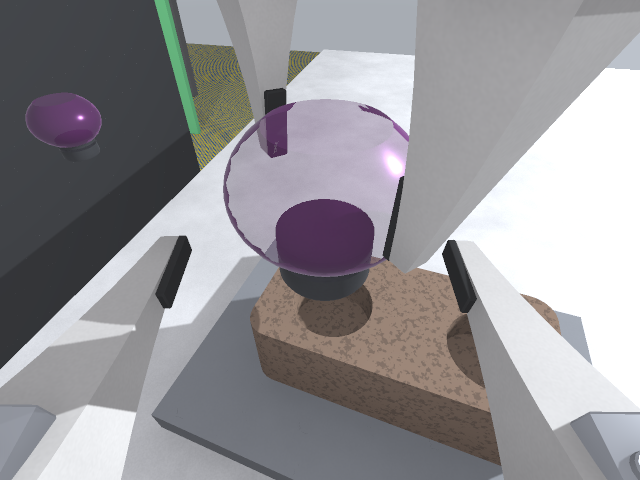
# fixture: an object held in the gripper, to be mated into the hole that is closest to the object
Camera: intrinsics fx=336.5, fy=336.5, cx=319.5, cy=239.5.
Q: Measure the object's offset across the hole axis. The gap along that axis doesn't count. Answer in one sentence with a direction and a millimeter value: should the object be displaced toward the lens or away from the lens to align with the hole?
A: It should be displaced 2 mm away from the lens.
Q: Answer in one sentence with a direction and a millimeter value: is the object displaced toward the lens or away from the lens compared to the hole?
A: It is displaced 2 mm toward the lens.
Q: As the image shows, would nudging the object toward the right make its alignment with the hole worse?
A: No
